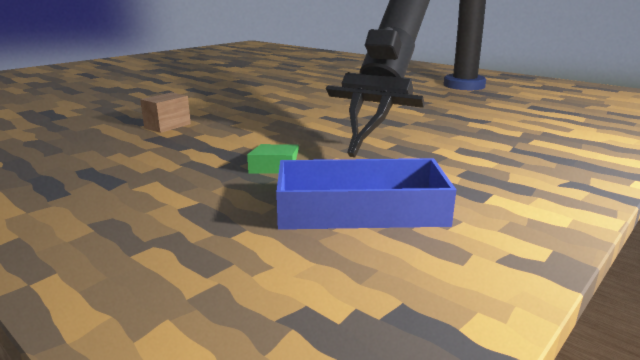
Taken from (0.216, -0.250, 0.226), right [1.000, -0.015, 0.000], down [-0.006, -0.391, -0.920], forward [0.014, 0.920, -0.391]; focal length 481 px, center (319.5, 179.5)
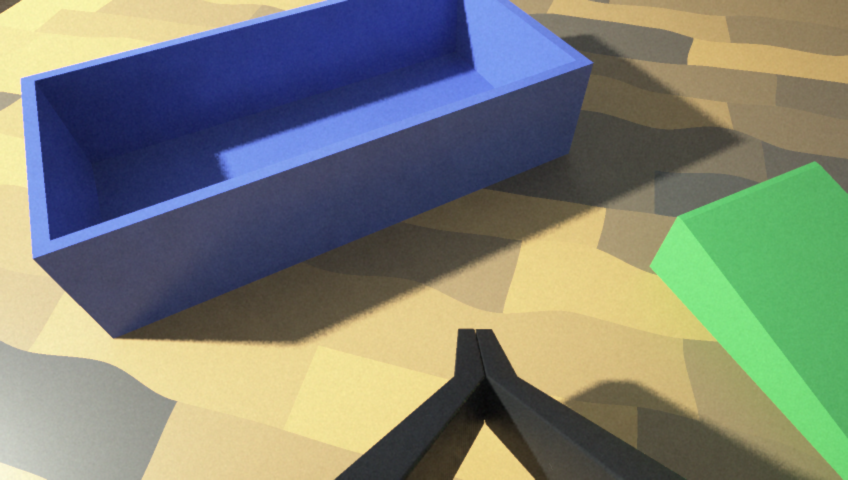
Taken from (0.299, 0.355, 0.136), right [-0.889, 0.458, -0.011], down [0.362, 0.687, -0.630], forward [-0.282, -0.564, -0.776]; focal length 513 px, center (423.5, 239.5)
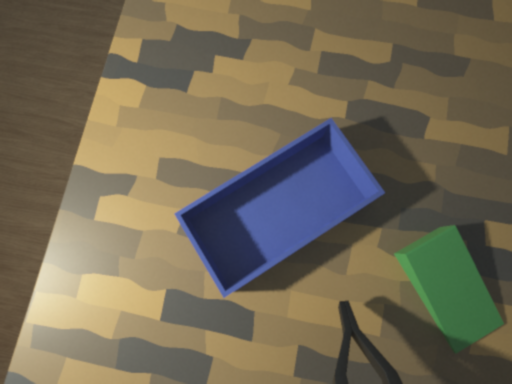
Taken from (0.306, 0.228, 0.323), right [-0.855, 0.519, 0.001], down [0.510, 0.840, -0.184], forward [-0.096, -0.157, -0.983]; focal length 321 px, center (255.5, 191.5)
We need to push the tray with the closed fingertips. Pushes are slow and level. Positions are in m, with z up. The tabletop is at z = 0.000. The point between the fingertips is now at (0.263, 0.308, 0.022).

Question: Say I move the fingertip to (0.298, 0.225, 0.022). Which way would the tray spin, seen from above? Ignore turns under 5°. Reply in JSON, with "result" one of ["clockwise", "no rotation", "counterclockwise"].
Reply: {"result": "clockwise"}

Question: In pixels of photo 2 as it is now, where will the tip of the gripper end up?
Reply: (243, 184)

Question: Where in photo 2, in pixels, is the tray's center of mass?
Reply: (321, 132)

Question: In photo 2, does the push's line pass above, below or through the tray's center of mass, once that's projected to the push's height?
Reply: Below it
